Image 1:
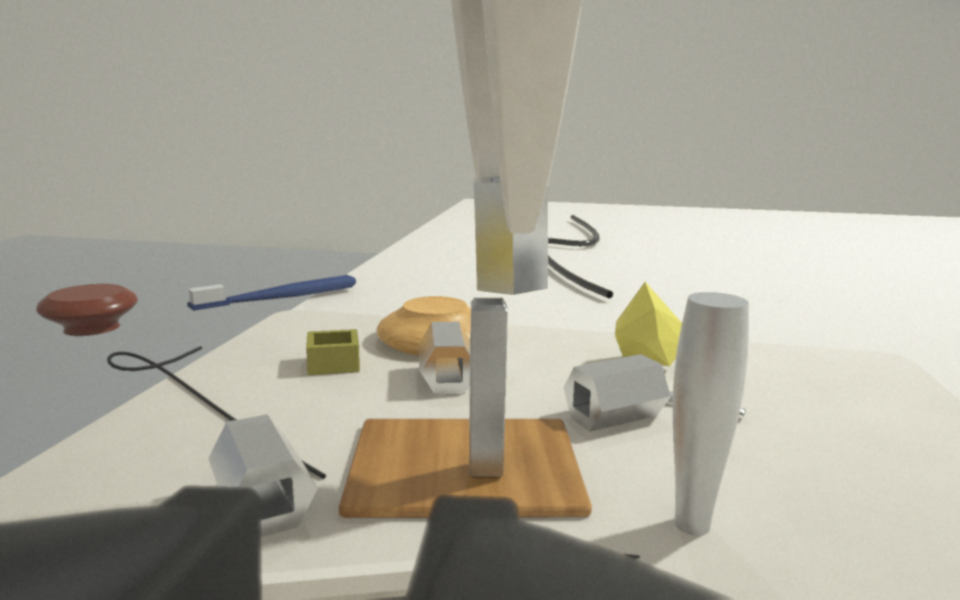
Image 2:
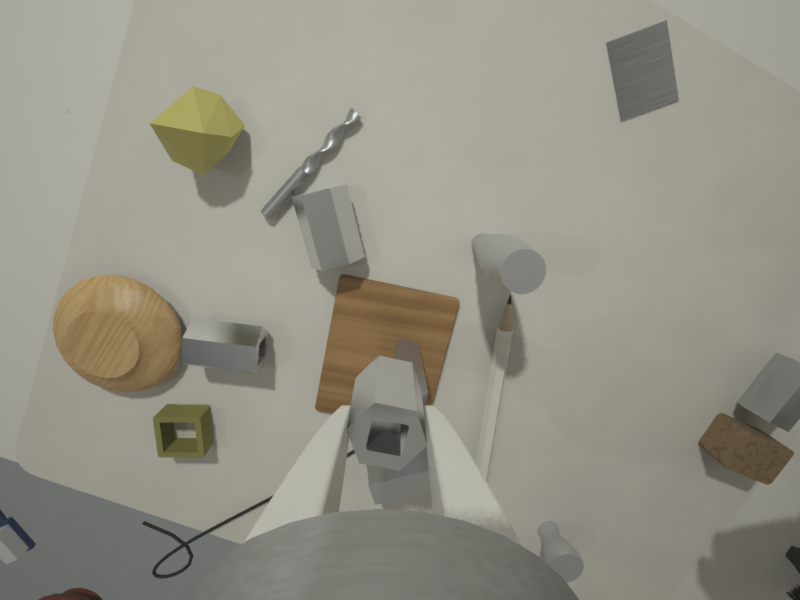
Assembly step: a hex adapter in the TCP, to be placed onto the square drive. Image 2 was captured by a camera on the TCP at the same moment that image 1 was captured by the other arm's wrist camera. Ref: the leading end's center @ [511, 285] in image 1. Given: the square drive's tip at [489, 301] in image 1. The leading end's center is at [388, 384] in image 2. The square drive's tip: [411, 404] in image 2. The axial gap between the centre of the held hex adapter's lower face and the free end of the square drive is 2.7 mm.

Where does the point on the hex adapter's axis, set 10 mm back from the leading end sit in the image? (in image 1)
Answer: [510, 258]
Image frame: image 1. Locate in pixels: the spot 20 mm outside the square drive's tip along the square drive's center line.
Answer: [490, 245]
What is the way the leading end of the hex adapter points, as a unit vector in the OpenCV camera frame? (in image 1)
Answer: [0.03, 0.96, 0.27]
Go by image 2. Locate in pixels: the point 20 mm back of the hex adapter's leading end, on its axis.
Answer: [388, 409]
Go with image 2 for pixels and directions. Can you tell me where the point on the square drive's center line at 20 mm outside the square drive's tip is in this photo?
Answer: [414, 428]
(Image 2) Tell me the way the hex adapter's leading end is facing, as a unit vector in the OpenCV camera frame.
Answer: [-0.02, -0.32, 0.95]
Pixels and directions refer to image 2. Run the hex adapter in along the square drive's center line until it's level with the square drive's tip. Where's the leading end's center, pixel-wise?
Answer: [388, 381]
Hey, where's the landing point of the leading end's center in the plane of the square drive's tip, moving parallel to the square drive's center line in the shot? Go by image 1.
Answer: [510, 292]
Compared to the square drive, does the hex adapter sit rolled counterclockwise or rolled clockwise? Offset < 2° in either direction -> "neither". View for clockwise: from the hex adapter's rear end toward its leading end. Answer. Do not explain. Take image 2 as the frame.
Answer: neither
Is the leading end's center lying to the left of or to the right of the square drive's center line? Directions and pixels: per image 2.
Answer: left
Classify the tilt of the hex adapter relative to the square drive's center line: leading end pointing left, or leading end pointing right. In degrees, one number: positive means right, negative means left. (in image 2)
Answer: 1
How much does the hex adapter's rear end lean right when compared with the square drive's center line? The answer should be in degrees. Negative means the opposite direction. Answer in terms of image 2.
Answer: -1
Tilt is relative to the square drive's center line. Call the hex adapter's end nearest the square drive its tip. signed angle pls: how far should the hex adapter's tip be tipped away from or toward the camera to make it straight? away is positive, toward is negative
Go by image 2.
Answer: +2°
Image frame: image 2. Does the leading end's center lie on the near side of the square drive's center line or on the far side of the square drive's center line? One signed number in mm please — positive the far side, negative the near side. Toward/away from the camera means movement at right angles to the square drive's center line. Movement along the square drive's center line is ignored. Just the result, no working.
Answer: -11.5
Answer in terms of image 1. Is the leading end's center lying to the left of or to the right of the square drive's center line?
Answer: right
